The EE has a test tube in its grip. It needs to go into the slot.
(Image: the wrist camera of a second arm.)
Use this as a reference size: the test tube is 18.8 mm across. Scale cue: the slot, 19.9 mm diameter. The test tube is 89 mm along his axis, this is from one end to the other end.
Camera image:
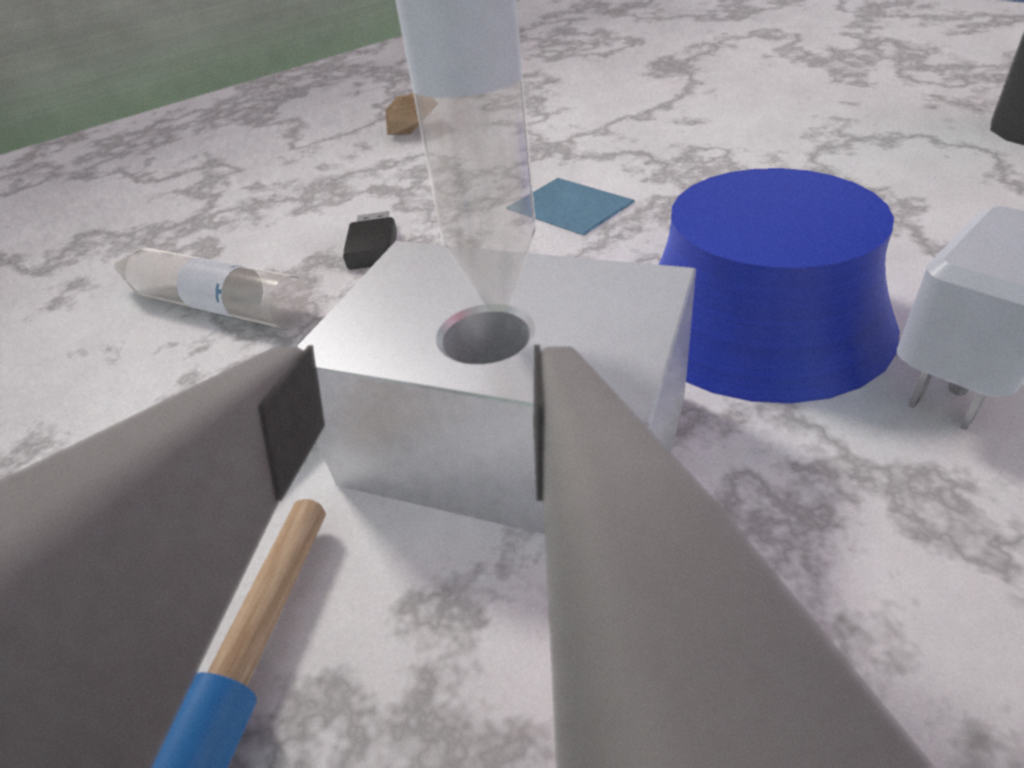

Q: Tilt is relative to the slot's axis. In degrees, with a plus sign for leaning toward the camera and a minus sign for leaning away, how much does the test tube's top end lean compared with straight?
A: -3°

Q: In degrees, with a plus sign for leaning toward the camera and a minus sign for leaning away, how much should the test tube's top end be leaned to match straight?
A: +3°

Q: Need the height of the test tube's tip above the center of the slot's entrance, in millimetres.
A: 7.9

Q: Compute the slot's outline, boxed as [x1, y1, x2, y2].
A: [441, 306, 529, 360]

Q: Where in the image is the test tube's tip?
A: (498, 306)

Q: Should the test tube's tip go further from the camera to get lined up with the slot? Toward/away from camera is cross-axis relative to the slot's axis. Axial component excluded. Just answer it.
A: Yes

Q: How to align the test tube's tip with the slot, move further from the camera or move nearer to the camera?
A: Further

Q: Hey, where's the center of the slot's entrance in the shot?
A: (485, 332)

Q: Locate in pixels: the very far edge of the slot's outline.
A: (481, 307)

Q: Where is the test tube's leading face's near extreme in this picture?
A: (499, 311)

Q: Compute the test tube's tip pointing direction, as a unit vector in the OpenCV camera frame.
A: [0.10, 0.78, 0.62]

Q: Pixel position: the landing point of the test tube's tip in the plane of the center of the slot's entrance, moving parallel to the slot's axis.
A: (503, 335)
